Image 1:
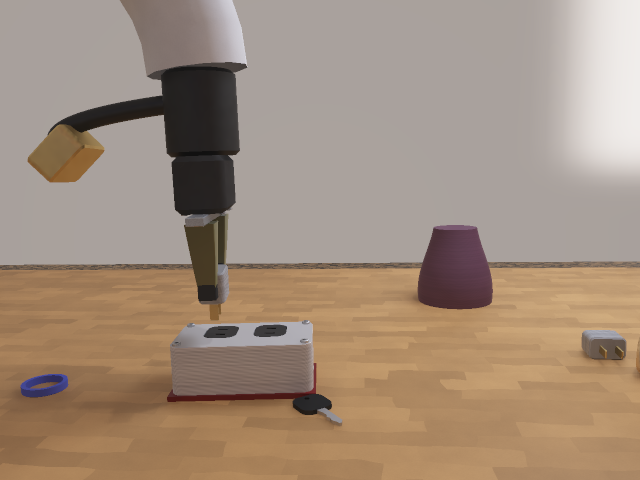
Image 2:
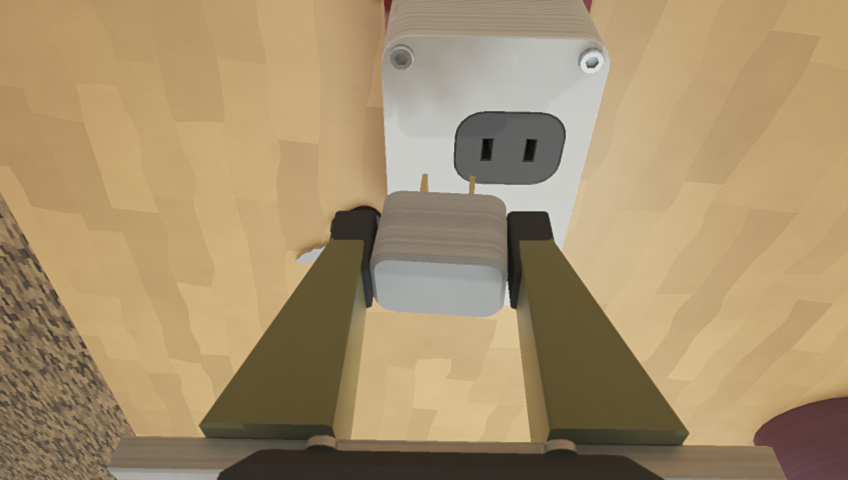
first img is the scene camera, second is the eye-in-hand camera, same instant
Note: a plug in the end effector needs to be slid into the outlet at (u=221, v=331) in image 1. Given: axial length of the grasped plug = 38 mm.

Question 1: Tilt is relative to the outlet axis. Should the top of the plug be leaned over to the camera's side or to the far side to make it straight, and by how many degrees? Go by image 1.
To the far side, 4 degrees.

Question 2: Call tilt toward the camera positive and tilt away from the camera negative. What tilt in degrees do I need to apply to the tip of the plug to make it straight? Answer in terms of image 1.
+4°

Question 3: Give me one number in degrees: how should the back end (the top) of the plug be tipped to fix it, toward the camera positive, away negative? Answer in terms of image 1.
-4°

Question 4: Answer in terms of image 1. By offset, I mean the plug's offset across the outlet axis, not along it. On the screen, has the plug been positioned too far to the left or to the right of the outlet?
It has been positioned too far to the left.

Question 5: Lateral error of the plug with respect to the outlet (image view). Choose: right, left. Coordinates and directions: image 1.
Left

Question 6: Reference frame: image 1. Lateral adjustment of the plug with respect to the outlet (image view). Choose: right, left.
Right

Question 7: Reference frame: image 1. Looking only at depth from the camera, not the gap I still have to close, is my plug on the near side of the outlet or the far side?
It's on the near side.

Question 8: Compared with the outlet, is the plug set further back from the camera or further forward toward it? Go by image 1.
Further forward

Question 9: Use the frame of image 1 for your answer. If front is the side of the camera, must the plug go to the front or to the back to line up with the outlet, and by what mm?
To the back, 17 mm.
